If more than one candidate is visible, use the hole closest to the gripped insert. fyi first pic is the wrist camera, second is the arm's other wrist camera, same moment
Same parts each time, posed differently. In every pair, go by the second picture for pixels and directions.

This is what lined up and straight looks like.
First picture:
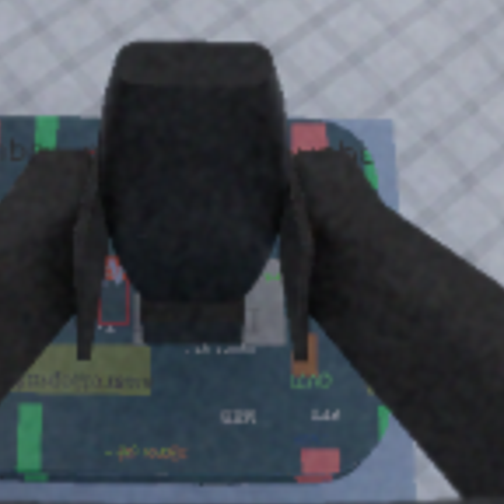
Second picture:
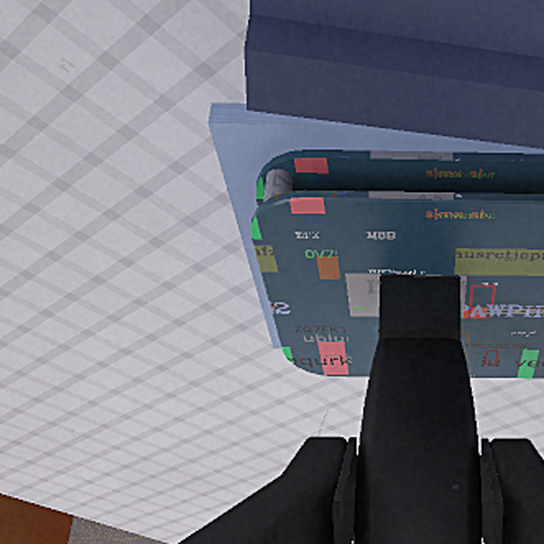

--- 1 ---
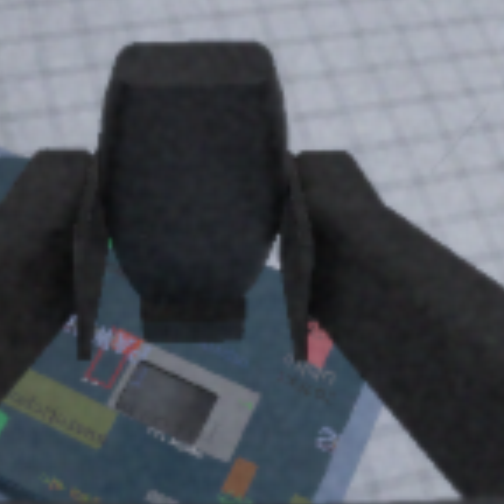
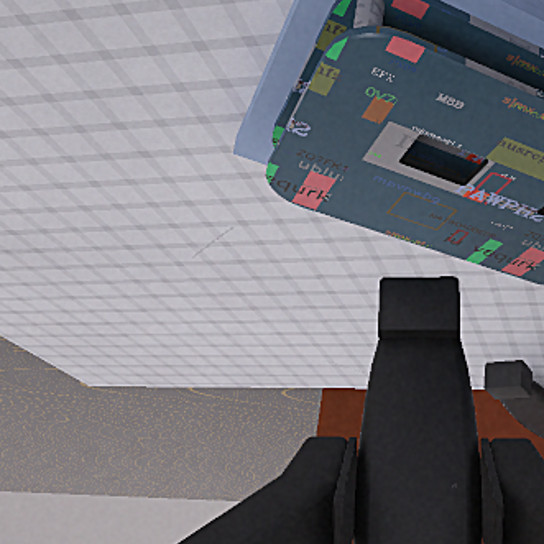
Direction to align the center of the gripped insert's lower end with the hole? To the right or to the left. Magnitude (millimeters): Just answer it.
right, 2.1 mm
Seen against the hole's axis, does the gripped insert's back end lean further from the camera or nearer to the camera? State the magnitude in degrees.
nearer, 10°
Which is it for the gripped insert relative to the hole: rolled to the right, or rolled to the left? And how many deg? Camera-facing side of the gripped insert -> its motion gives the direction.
left, 27°
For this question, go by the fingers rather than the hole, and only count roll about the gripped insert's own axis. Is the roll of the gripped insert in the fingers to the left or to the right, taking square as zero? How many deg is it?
left, 2°
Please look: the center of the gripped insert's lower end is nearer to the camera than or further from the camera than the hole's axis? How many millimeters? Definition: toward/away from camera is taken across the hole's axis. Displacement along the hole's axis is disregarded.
further, 4.6 mm

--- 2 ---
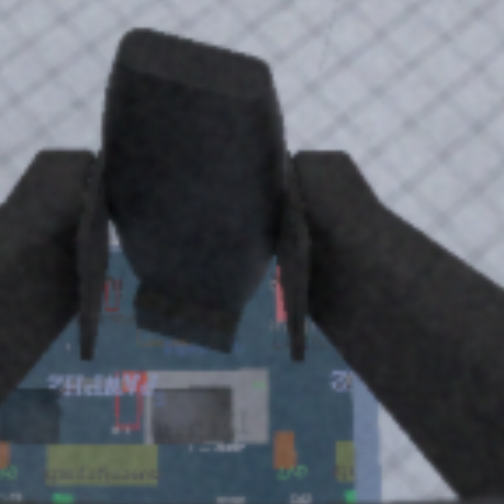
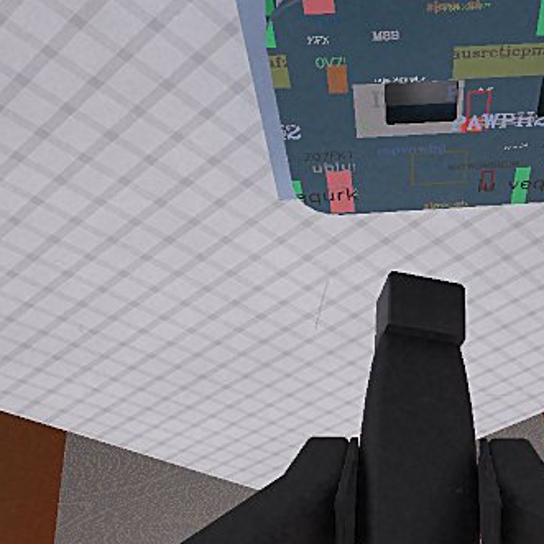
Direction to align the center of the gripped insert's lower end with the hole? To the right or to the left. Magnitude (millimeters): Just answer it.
right, 5.4 mm
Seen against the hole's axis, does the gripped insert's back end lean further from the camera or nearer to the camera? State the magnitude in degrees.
nearer, 1°
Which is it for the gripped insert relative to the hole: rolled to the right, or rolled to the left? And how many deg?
right, 16°
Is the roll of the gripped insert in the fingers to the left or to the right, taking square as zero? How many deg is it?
right, 16°
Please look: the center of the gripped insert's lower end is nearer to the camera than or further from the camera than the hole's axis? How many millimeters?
further, 7.4 mm

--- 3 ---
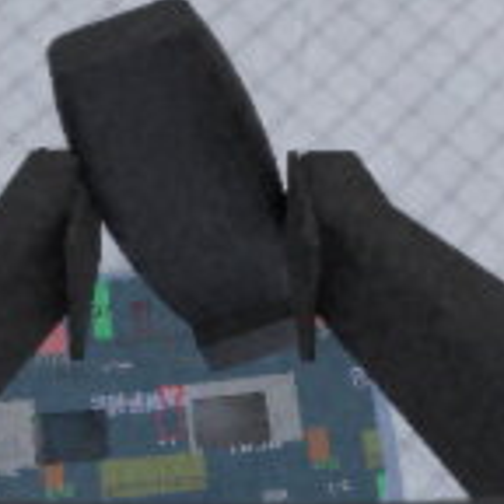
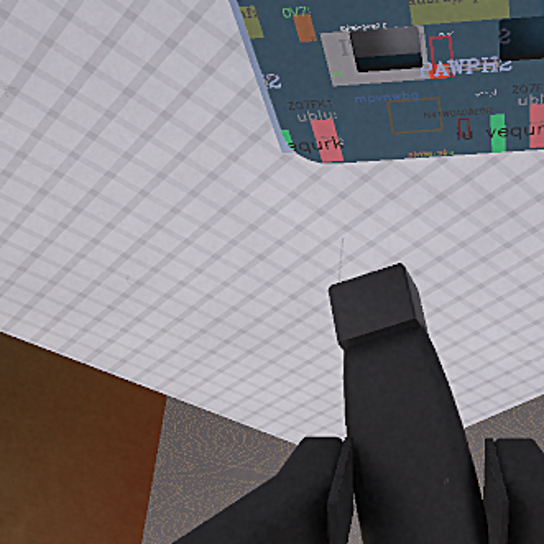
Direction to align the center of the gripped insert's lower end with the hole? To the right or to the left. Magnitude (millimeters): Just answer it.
right, 0.9 mm
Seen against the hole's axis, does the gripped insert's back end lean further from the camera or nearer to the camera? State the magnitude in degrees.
further, 5°
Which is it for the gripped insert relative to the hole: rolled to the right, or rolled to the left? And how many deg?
left, 10°
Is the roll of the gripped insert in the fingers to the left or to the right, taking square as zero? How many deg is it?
left, 16°
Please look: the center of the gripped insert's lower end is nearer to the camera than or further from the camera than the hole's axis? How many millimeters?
further, 1.6 mm

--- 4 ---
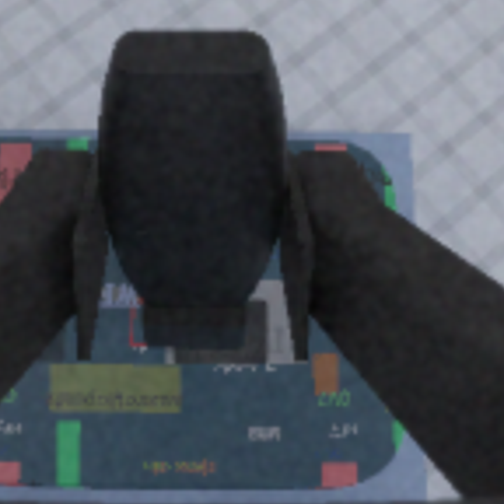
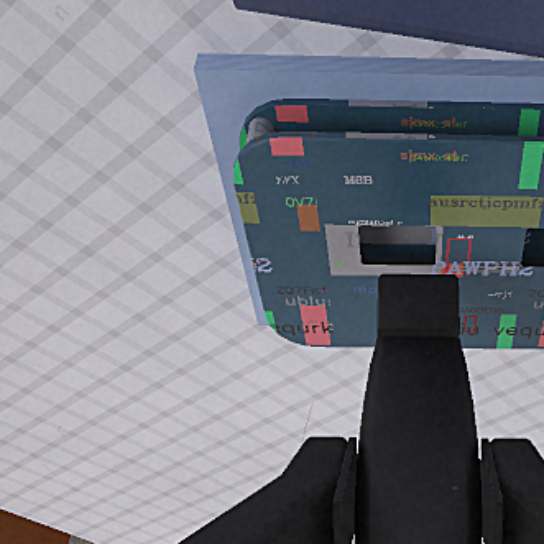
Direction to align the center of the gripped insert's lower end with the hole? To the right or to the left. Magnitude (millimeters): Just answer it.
left, 4.5 mm
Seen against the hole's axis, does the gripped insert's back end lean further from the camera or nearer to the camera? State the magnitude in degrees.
further, 7°
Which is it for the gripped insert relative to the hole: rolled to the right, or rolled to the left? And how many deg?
0°
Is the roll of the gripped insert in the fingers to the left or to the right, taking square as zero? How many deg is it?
0°
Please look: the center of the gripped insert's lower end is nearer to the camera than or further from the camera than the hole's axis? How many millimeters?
further, 0.1 mm
